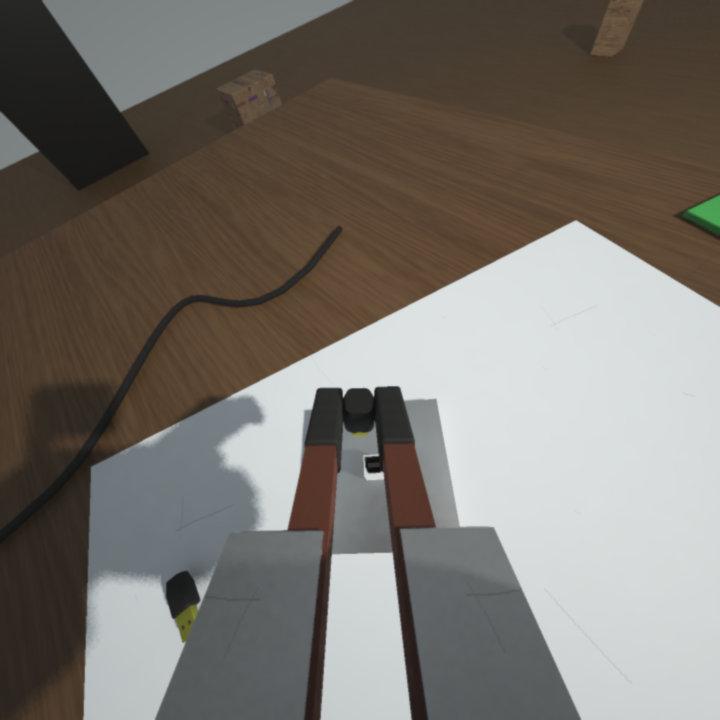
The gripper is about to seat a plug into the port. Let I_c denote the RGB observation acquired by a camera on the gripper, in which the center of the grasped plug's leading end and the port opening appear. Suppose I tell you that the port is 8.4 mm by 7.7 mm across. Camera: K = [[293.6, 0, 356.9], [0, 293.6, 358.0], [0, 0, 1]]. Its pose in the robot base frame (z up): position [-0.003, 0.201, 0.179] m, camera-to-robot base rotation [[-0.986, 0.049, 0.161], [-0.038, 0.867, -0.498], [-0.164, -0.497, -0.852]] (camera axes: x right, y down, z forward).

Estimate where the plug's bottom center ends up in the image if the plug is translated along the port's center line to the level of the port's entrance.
[372, 452]
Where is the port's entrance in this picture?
[373, 464]
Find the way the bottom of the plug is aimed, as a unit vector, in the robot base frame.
[0.15, 0.02, -0.99]
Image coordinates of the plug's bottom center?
[359, 428]
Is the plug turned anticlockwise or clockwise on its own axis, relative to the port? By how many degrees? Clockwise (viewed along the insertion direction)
1 deg clockwise
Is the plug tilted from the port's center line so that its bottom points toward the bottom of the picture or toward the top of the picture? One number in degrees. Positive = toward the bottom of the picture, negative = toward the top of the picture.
1
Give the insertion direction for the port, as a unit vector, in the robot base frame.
[0.00, 0.00, -1.00]
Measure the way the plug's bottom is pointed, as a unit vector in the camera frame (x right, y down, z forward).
[0.01, 0.52, 0.85]
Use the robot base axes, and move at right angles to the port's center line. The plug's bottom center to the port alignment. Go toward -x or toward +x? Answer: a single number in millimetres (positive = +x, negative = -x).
-1
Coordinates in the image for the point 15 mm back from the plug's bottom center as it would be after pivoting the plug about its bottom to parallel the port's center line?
[352, 416]
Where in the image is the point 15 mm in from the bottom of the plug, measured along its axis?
[359, 415]
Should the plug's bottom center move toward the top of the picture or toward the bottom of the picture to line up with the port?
Down
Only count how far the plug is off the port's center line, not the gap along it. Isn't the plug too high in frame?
Yes
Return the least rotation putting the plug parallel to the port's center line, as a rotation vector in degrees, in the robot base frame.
[-1, 9, 0]
